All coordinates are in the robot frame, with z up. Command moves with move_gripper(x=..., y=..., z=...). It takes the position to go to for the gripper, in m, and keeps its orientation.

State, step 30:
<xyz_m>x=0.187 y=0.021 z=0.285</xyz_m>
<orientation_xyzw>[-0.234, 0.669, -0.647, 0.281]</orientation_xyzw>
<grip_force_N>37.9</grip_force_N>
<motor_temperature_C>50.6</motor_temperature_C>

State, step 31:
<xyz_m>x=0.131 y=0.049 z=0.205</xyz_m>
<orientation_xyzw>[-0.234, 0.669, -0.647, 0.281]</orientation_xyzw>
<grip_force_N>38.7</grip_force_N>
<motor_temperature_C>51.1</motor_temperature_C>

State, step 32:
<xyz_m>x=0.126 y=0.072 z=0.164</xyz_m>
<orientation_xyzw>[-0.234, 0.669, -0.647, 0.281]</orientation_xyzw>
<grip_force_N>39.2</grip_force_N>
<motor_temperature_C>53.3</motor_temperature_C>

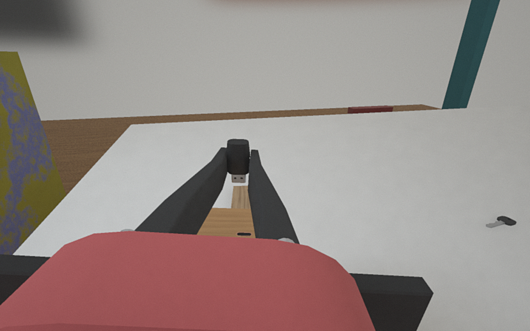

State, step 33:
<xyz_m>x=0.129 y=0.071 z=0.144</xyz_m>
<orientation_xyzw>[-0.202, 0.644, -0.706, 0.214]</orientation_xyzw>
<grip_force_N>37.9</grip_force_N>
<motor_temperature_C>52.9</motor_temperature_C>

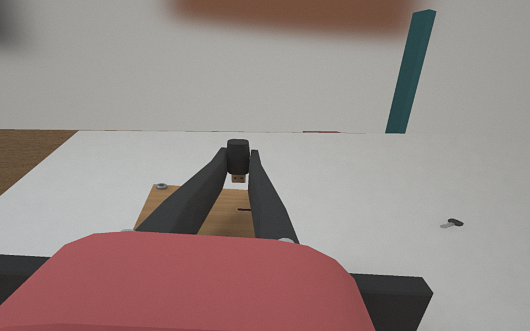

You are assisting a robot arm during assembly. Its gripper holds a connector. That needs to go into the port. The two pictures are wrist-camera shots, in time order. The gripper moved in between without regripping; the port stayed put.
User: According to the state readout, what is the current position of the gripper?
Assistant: x=0.129 y=0.071 z=0.144

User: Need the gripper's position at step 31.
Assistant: x=0.131 y=0.049 z=0.205

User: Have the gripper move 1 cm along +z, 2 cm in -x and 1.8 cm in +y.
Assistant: move_gripper(x=0.109, y=0.089, z=0.154)
